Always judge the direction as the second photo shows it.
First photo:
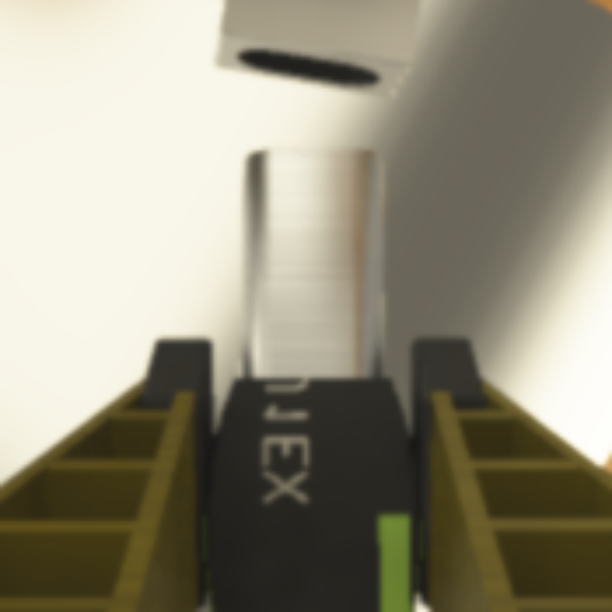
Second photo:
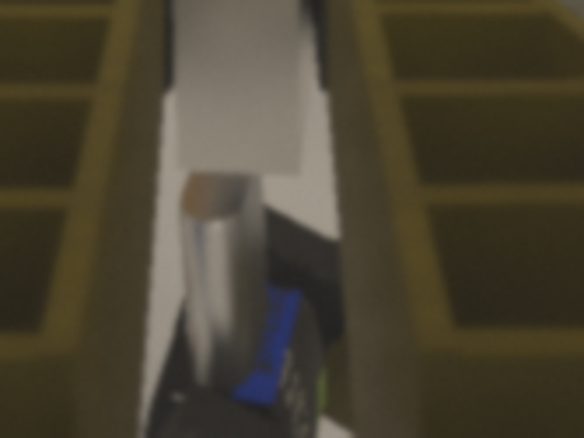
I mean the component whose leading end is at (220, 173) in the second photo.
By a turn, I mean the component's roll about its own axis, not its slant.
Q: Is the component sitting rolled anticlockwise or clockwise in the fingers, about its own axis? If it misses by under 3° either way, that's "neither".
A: neither
